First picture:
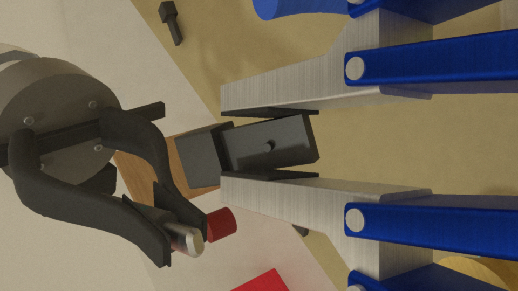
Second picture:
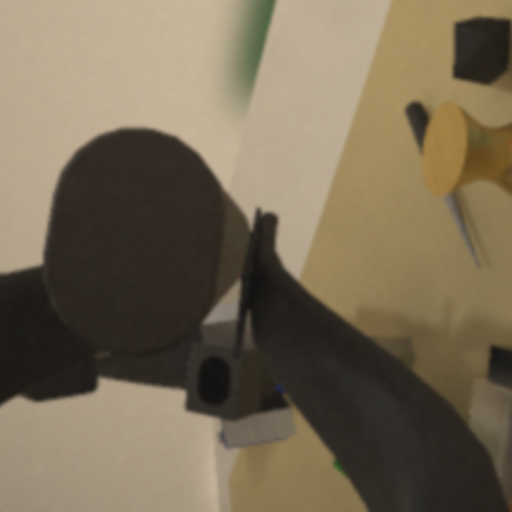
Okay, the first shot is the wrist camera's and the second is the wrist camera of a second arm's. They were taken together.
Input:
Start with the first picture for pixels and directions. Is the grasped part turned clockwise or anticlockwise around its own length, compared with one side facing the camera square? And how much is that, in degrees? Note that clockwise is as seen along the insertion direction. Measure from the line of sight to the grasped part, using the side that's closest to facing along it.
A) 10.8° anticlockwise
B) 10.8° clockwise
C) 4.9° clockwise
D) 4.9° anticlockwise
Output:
A

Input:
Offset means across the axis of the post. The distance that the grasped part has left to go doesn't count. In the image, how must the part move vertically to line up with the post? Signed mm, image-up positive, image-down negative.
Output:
-29.6 mm

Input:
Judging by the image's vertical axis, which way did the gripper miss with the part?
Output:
Up

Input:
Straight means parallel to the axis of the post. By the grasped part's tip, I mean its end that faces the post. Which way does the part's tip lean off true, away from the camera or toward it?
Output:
Toward

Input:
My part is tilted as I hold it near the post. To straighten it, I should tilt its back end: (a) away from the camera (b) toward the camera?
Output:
b

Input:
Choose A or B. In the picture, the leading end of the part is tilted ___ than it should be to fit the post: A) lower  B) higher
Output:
A

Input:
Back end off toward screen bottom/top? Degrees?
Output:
Toward screen top, 14.6°

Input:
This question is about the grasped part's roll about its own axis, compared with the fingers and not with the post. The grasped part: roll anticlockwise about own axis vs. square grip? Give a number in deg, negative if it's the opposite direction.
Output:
15.6

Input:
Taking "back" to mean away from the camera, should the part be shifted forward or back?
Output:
back
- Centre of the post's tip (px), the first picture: (198, 244)
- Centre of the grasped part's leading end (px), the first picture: (193, 158)
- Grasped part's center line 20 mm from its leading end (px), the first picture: (240, 149)
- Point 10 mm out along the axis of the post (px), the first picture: (214, 249)
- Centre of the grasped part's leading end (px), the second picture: (214, 381)
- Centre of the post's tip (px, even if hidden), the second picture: (221, 244)
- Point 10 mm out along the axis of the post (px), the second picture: (224, 244)
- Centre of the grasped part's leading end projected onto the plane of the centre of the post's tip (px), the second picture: (210, 389)
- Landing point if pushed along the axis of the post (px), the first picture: (178, 156)

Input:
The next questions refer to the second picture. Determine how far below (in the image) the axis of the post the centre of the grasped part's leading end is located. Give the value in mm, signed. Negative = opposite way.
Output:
34.6

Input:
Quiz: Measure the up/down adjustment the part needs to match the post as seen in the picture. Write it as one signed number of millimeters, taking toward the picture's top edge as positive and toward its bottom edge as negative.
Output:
+34.6 mm
